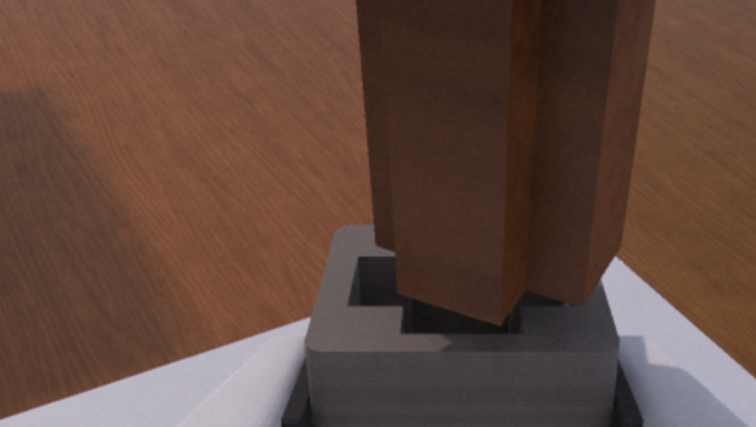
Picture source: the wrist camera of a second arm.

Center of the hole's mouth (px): (461, 280)
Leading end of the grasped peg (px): (497, 251)
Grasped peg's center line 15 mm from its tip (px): (501, 133)
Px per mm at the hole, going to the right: 8.0
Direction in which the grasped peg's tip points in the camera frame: [0.01, 0.73, 0.68]
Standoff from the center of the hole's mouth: 7 mm
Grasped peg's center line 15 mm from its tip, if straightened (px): (501, 122)
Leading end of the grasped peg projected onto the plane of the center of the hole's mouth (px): (496, 302)

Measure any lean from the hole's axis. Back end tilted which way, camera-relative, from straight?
Toward the camera.

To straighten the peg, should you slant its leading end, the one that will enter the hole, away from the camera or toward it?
toward

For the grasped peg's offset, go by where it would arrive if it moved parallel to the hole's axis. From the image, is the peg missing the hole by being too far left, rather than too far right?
No

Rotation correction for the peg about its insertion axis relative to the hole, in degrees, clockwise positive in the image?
-27

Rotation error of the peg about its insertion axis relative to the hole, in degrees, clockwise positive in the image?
+27

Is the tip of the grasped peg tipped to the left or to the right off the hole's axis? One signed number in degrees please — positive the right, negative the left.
0

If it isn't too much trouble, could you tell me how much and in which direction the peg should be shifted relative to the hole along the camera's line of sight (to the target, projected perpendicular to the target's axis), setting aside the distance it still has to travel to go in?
6 mm away from the camera
